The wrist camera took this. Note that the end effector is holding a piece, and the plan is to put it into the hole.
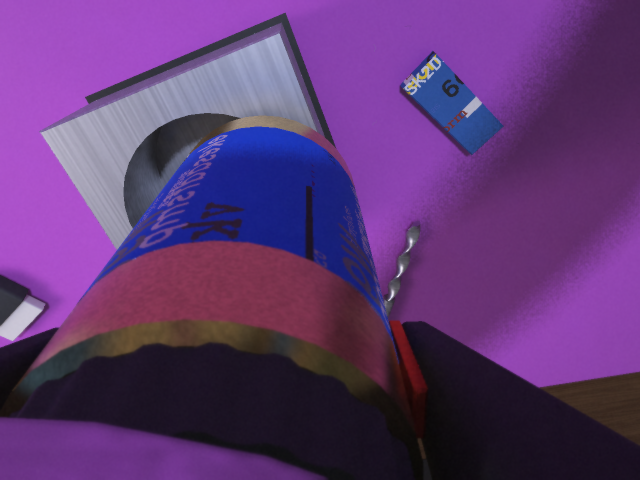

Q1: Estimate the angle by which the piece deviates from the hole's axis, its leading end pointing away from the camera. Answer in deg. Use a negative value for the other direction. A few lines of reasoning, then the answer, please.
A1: If it were straight, the piece would be seen about 22° from end-on
It's seen about 23° from end-on
Its back end leans 23 - 22 = 1° away from the camera, so its leading end points toward the camera
So: -1
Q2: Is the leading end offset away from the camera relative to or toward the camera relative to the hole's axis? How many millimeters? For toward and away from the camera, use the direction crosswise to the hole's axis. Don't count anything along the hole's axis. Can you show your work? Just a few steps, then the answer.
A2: Leading end at (267, 202), hole at (216, 204)
Gap along the axis ≈ 1.2 mm
Pushed straight in, it lands at (268, 201)
Its miss has a component of 13.8 px toward the camera
Scale that way ≈ 2.82 px/mm
Offset = 13.8 / 2.82 = 4.9 mm
So: Toward, 4.9 mm
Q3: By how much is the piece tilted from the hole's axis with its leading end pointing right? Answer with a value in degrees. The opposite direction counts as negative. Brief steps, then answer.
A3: Leading end at (267, 202)
50 mm back along its center line: (252, 283)
If it were straight, that would be at (260, 282)
The difference has a component of 7.9 px left
At about 4.27 px/mm, that's 7.9 / 4.27 = 1.9 mm
Its back end leans asin(1.9 / 50) = 2° that way, so its leading end points right
So: 2
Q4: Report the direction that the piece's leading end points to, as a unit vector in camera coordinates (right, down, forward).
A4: [-0.02, -0.45, 0.89]
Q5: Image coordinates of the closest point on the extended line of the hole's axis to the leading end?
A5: (216, 205)
